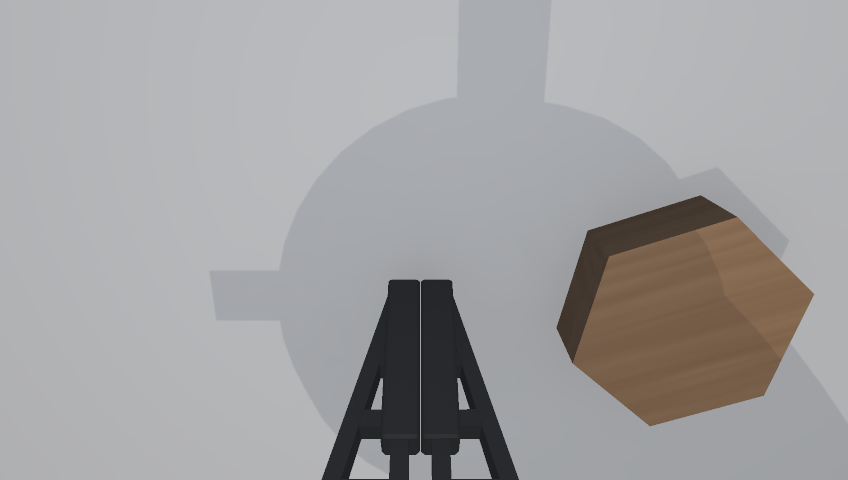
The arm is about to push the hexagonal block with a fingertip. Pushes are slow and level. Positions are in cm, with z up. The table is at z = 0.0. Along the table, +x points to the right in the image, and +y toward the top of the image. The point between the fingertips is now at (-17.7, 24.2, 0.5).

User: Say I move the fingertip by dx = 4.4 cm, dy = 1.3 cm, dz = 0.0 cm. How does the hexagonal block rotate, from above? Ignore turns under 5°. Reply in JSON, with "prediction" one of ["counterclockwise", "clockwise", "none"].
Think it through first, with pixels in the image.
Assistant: The push goes from (420, 289) to (629, 231).
In the image, it goes mostly right.
The center of mass is at (674, 312). Projected to the push's height, it's at (670, 307).
The push's line passes above the center of mass.
Pushing right, above the center of mass, turns it clockwise.
Answer: {"prediction": "clockwise"}
